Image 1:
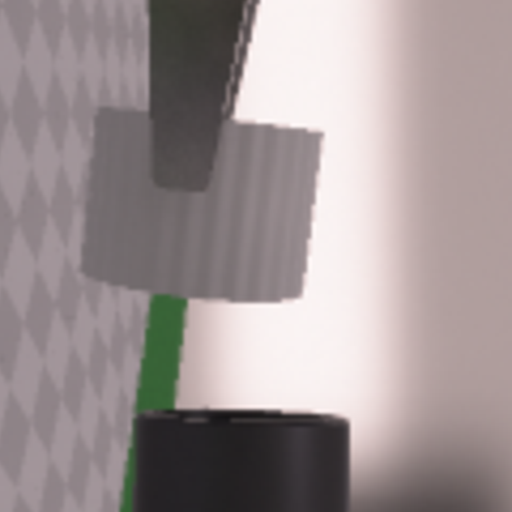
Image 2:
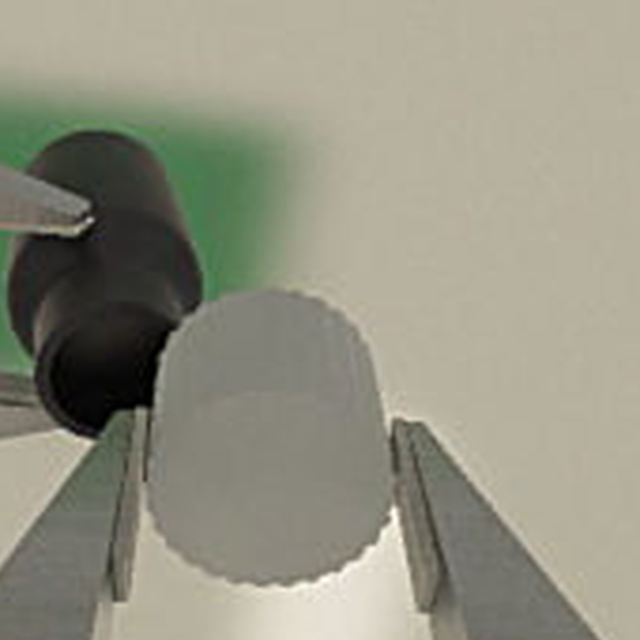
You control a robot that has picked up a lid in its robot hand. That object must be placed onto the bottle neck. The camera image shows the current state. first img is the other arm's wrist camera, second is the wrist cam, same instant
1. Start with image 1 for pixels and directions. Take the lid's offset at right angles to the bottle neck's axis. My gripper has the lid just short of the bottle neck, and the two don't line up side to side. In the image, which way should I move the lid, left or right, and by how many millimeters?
Right, 6.7 mm
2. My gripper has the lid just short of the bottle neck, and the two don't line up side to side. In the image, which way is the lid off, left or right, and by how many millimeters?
Left, 6.7 mm
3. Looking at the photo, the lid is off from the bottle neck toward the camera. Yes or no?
No
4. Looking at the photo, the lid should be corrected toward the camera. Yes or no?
Yes
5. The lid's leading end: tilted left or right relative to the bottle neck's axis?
left
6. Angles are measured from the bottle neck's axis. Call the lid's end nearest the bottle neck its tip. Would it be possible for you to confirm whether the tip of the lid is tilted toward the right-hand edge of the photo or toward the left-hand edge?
It is tilted toward the left-hand edge.
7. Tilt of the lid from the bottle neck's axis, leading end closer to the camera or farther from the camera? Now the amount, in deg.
11° farther
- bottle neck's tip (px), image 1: [241, 414]
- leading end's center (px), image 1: [191, 282]
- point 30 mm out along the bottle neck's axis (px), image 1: [246, 161]
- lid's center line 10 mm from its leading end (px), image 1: [199, 209]
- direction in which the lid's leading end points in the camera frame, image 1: [-0.11, 0.98, 0.14]
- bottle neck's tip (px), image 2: [115, 374]
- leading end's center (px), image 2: [266, 380]
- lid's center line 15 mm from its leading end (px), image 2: [268, 452]
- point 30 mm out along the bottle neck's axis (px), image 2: [129, 496]
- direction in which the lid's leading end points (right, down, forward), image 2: [0.03, -0.39, 0.92]
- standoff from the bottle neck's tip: 16.7 mm
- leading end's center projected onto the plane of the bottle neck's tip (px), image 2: [244, 324]
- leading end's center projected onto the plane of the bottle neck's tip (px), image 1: [188, 404]
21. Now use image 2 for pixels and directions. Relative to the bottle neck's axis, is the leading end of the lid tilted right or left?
right
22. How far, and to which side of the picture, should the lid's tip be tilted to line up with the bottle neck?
12° to the left
